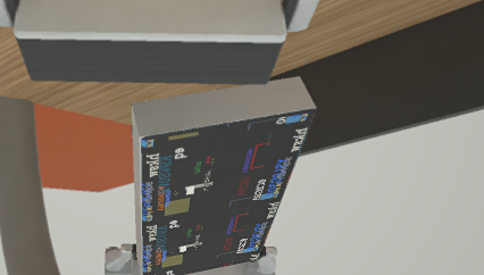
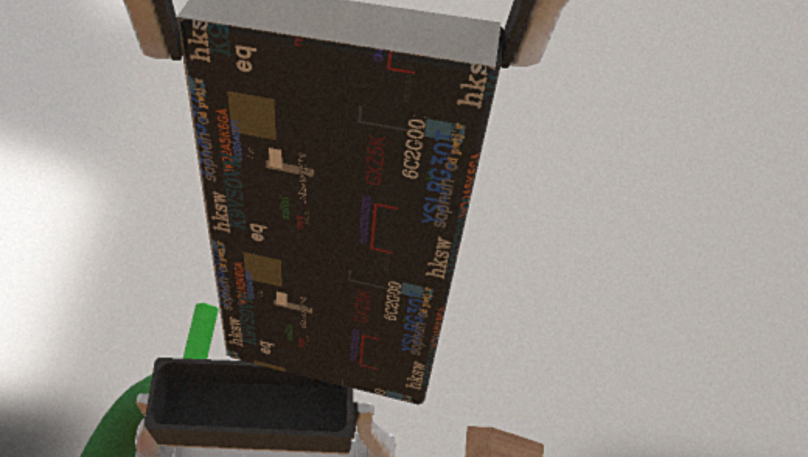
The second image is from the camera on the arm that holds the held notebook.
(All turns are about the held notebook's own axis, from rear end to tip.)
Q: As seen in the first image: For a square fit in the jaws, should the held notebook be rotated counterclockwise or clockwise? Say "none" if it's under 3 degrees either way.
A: Clockwise
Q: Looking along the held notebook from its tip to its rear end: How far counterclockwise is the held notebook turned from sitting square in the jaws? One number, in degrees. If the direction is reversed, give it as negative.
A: +12
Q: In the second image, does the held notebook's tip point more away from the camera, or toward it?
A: Away
